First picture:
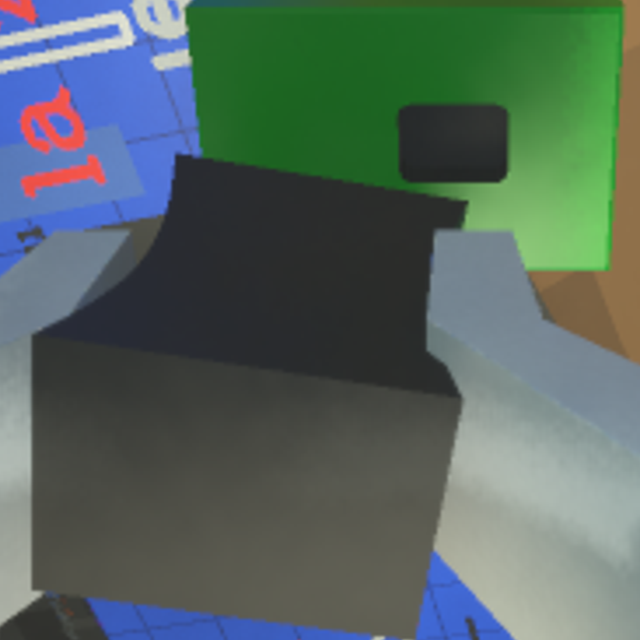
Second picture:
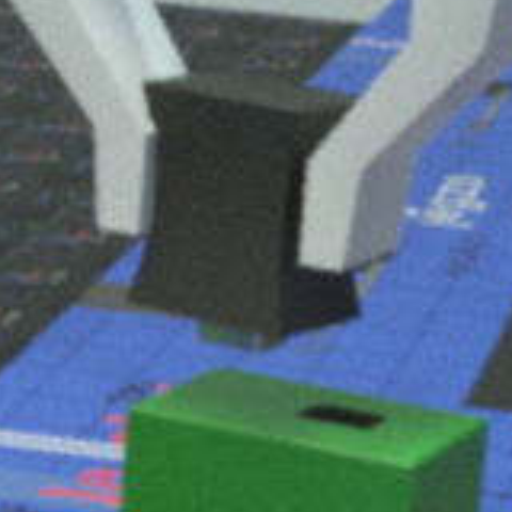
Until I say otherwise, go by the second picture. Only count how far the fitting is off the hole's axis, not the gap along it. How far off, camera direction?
2.2 mm too close to the camera.

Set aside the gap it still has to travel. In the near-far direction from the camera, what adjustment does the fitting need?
Move it farther from the camera.

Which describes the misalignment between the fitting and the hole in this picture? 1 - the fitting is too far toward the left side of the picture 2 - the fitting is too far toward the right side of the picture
1

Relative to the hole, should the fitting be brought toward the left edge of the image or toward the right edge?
It should be brought toward the right edge.

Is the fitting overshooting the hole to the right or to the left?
left
